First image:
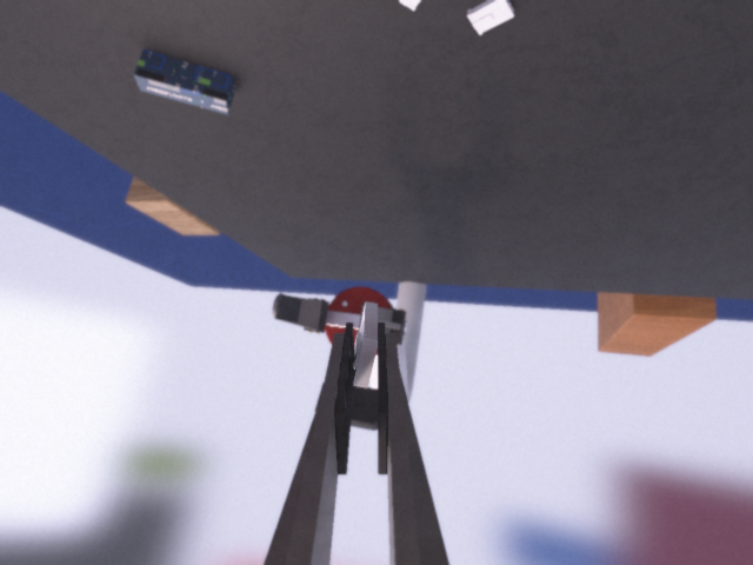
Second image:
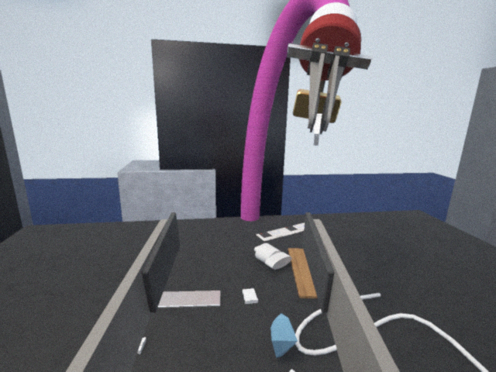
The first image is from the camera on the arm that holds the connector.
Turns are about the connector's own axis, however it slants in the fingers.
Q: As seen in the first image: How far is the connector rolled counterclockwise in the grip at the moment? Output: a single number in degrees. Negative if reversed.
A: -11.2
